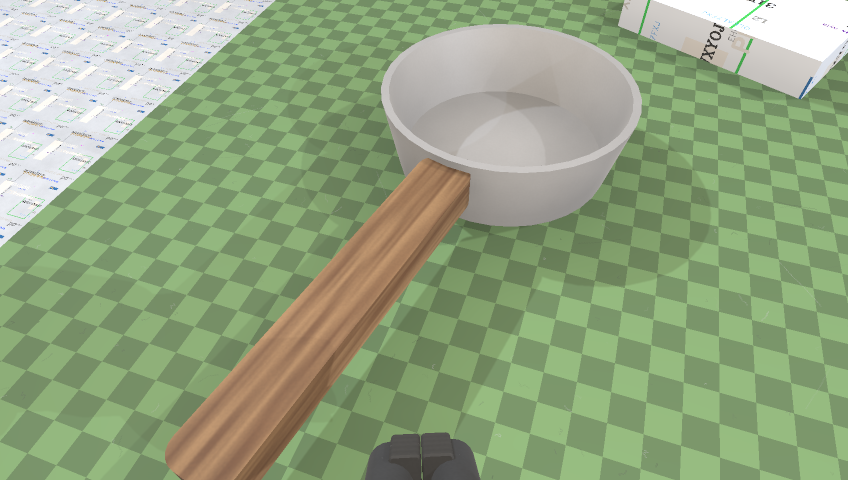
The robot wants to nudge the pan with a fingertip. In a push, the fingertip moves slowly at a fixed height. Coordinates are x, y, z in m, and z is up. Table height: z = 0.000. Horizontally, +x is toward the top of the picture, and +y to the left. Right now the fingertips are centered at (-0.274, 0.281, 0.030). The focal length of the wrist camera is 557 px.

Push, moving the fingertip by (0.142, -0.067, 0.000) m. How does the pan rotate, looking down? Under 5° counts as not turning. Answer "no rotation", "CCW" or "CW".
CCW

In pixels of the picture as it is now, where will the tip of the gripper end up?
(577, 126)

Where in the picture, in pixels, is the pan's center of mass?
(490, 146)

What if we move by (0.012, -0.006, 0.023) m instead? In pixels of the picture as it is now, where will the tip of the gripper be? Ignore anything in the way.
(442, 377)
